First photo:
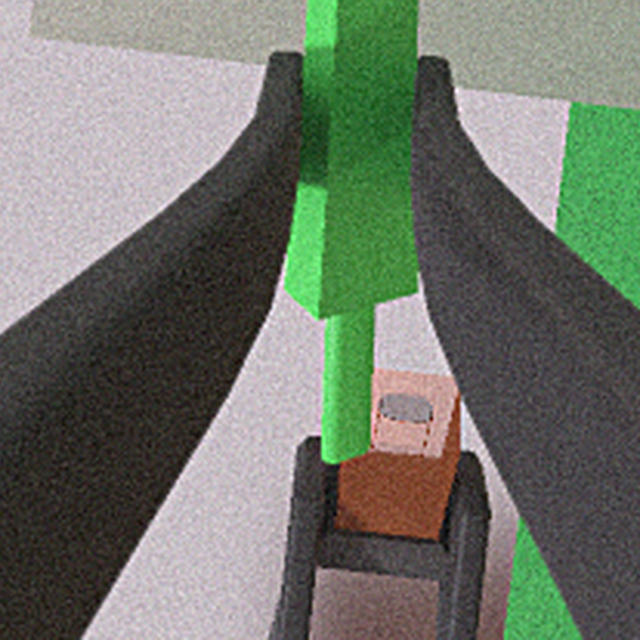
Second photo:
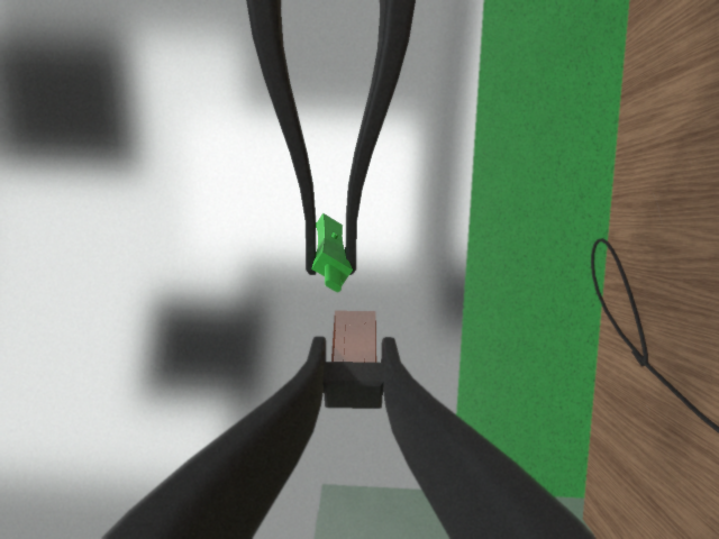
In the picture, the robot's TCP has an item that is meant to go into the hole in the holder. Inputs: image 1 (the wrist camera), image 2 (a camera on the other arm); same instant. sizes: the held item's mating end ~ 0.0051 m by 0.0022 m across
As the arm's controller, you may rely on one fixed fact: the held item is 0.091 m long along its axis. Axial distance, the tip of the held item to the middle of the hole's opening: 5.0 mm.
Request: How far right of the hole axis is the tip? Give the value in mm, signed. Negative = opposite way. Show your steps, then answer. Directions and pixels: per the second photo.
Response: Tip at (333, 286), hole at (355, 321)
Gap along the axis ≈ 5.0 mm
Pushed straight in, it lands at (332, 299)
Its miss has a component of 24.2 px left
Scale that way ≈ 3.71 px/mm
Offset = 24.2 / 3.71 = 6.5 mm
So: -6.5
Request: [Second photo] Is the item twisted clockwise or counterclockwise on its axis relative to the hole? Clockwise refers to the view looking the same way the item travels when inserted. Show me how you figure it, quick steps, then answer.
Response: Across its tip, its midline runs from (325, 281) to (340, 290)
Matched to the hole, that would run from (324, 286) to (342, 286)
So it's rolled about 33° counterclockwise
So: counterclockwise
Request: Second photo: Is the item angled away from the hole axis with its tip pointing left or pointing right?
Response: right
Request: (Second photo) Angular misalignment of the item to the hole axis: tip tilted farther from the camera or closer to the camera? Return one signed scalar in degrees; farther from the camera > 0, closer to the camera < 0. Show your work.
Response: Tip at (333, 286)
50 mm back along its center line: (330, 244)
If it were straight, that would be at (341, 186)
The difference has a component of 49.7 px farther from the camera
At about 2.24 px/mm, that's 49.7 / 2.24 = 22.2 mm
Its back end leans asin(22.2 / 50) = 26° that way, so its tip points closer to the camera
So: -26
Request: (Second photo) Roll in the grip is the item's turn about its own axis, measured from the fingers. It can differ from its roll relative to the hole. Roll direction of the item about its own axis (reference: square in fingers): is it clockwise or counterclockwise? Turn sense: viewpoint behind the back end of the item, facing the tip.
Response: counterclockwise
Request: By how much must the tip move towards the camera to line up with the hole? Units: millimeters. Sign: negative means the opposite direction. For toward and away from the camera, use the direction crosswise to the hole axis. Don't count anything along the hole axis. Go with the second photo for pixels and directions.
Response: -8.1
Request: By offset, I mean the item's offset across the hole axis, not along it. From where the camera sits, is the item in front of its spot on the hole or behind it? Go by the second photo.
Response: in front
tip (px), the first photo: (345, 452)
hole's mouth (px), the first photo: (406, 407)
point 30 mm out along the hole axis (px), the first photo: (448, 217)
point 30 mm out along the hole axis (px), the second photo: (357, 250)
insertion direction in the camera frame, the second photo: [-0.02, 0.66, -0.75]
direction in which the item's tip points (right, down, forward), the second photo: [0.07, 0.26, -0.96]
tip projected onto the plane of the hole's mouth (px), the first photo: (340, 480)
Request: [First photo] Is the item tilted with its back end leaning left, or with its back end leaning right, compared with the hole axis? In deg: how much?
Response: left, 8°
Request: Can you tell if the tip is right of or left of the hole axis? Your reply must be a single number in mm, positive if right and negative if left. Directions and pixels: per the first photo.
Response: -5.0
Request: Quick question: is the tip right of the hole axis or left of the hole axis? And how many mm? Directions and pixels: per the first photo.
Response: left, 5.0 mm
